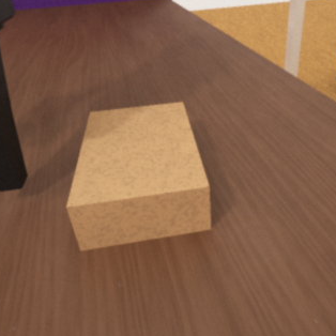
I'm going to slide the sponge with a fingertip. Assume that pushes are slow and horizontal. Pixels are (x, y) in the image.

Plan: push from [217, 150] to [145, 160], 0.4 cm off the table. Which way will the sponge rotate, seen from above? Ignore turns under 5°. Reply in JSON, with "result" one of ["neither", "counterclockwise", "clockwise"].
{"result": "counterclockwise"}
